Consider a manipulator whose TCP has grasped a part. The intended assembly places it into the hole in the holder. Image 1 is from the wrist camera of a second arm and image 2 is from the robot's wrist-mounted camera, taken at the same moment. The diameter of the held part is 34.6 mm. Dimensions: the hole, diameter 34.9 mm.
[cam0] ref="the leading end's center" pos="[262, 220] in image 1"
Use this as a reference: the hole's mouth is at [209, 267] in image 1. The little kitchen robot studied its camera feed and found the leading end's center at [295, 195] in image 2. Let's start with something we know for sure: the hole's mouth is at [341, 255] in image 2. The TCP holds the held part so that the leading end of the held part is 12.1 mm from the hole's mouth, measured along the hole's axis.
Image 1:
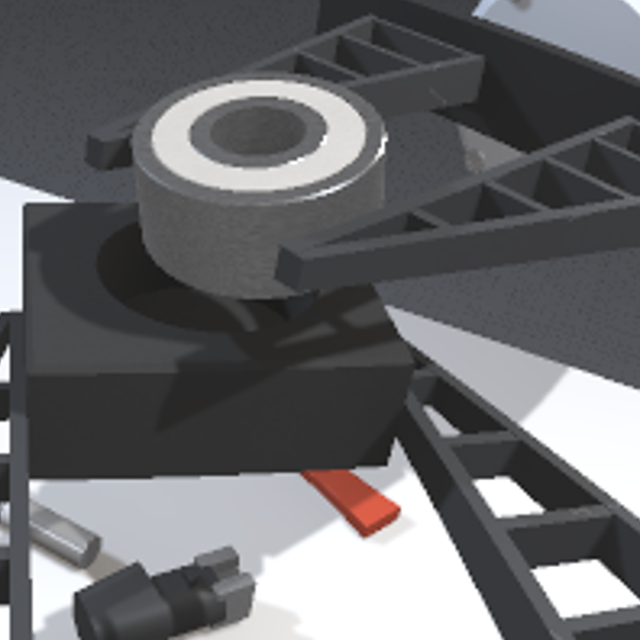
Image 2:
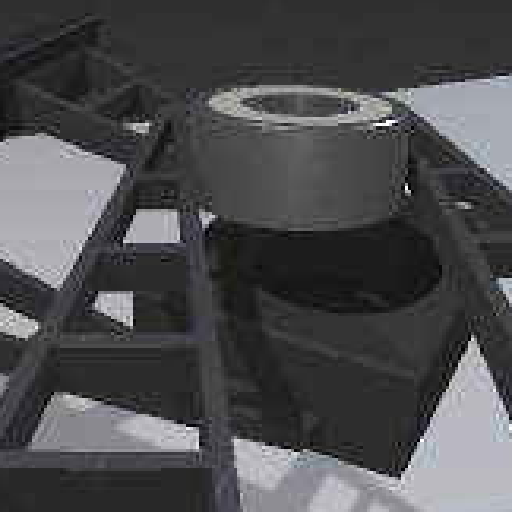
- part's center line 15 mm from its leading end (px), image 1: [258, 130]
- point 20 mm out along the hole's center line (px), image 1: [221, 149]
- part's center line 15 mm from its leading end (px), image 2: [300, 104]
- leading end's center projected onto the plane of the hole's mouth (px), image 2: [290, 259]
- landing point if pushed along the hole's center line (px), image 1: [252, 291]
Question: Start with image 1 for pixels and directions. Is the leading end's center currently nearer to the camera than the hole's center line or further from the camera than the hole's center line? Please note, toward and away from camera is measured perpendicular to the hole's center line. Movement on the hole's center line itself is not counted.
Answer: nearer
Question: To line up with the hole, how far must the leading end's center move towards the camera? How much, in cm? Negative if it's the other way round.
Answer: -0.54
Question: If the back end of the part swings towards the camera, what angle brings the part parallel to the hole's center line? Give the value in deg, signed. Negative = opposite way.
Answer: -8
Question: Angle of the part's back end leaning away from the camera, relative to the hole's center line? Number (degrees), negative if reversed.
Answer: -8
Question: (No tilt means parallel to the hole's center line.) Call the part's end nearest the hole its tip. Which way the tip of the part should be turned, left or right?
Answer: It should be turned to the left.
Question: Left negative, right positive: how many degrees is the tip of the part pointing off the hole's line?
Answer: 8°
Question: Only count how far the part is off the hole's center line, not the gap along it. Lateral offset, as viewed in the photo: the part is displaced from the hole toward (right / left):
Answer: Right
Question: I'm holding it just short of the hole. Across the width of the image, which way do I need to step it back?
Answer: To the left.
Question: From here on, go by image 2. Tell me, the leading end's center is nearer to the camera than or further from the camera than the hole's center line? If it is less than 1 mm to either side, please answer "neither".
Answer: nearer
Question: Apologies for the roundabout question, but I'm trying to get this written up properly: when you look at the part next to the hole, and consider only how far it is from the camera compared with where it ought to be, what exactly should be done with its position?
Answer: Move it farther from the camera
